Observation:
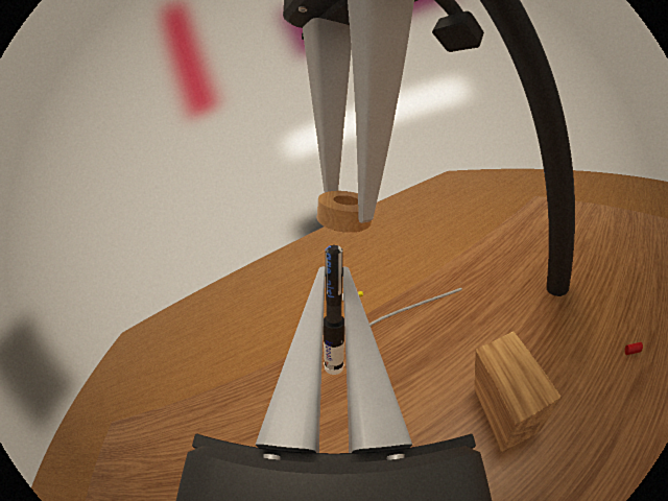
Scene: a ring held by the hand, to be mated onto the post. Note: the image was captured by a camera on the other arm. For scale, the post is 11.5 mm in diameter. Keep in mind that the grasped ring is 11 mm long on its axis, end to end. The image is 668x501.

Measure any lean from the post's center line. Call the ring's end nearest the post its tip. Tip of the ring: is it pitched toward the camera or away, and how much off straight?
Away, 9°
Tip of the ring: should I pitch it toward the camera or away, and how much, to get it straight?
Toward, 9°
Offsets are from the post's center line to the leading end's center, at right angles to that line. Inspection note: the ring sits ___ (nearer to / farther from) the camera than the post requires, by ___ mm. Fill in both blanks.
Nearer to, 12 mm
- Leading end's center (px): (344,219)
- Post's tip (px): (333,247)
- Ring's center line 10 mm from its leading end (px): (346,202)
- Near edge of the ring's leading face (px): (344,232)
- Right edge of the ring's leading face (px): (371,221)
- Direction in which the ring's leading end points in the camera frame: [-0.08, 0.83, 0.54]
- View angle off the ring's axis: 65°
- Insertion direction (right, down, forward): [0.00, 0.91, 0.41]
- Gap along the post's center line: 22 mm
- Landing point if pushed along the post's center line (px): (343,255)
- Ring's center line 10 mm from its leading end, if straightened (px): (344,201)
